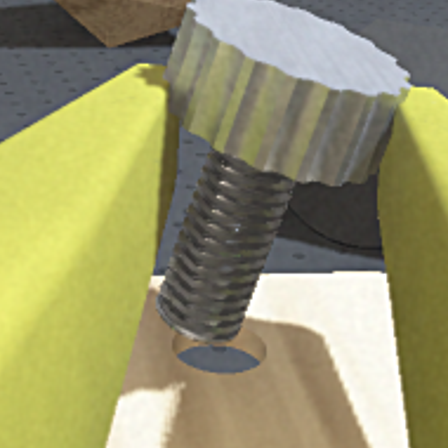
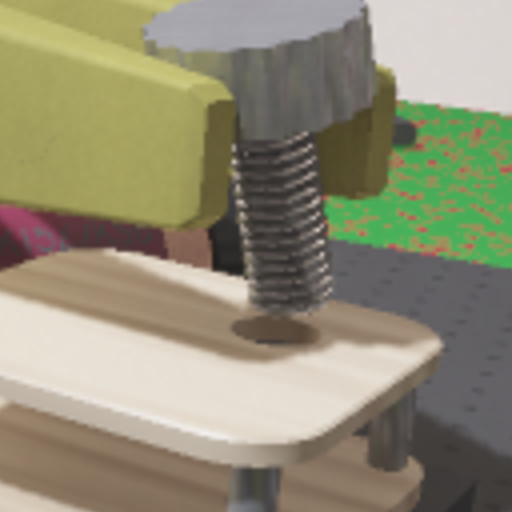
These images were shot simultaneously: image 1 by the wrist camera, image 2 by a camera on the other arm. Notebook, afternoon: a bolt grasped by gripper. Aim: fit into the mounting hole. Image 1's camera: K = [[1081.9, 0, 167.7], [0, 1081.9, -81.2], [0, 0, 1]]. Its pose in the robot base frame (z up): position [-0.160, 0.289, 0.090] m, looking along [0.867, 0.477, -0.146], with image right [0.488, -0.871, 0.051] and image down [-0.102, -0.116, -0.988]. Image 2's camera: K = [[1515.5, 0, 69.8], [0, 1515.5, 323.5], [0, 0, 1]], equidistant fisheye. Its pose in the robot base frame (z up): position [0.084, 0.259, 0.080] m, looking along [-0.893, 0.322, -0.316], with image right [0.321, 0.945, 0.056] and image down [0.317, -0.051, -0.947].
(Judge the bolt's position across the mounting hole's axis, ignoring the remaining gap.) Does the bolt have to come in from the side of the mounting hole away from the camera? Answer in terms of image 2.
Yes
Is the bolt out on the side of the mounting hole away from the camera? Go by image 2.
Yes
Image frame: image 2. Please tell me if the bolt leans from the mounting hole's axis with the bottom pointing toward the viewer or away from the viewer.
away
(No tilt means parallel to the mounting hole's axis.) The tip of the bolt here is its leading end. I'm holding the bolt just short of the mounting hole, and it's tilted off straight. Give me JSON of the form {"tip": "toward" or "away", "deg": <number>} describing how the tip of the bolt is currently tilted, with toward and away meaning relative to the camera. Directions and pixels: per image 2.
{"tip": "away", "deg": 11}
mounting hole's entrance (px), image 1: x=219, y=346
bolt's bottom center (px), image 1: x=196, y=316
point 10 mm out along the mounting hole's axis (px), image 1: x=224, y=260
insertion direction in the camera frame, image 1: [-0.05, 0.99, 0.15]
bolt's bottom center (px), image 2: x=292, y=298
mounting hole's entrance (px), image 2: x=276, y=331
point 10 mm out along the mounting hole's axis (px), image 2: x=285, y=245
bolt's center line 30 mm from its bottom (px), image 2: x=259, y=45
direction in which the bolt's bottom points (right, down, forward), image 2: [0.18, 0.88, 0.44]
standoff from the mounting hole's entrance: 3.4 mm
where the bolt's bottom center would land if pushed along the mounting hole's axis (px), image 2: x=289, y=326
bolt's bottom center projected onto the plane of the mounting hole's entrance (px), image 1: x=194, y=345
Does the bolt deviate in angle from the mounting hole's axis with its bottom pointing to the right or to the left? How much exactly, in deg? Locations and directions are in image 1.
left, 15°
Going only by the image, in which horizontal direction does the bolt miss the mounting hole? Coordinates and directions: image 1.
Leftward
